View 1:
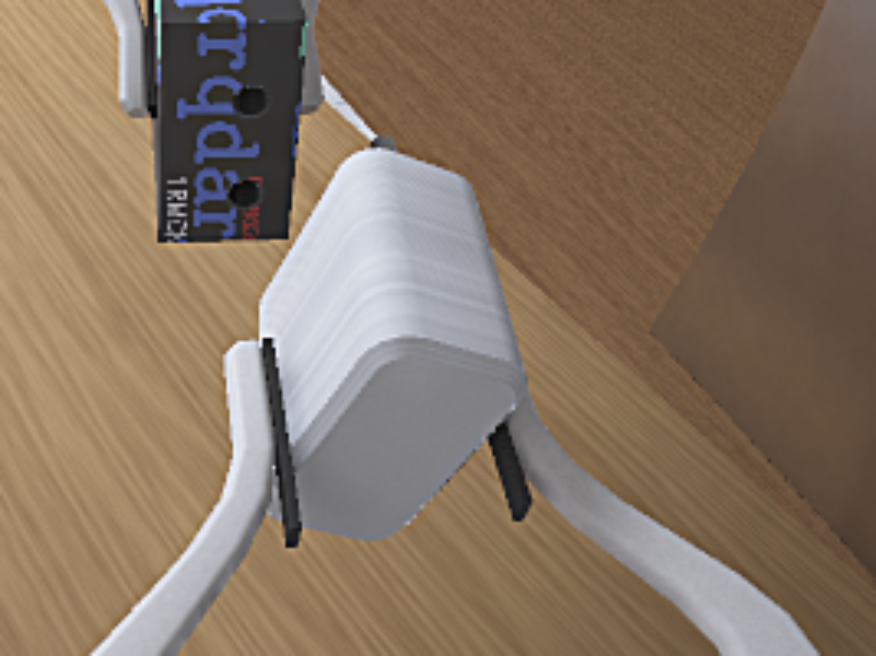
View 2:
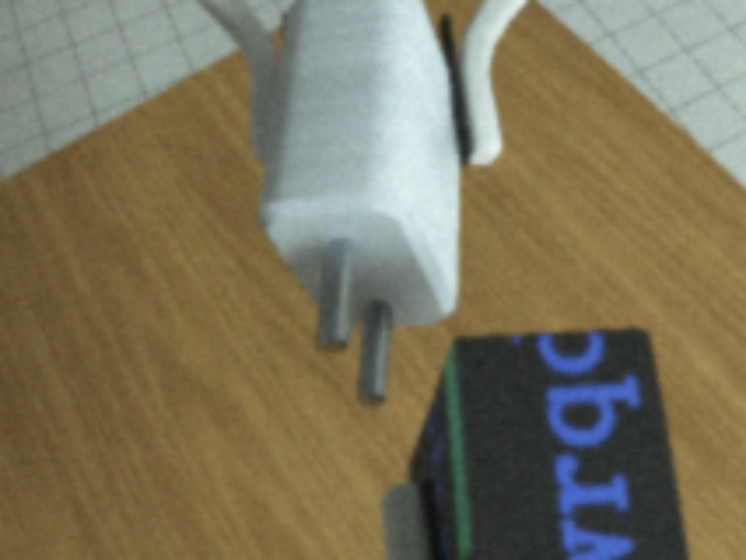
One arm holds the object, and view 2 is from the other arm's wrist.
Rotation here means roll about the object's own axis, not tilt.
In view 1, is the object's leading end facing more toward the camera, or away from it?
Away
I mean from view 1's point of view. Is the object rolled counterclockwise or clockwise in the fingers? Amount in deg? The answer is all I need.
21° clockwise
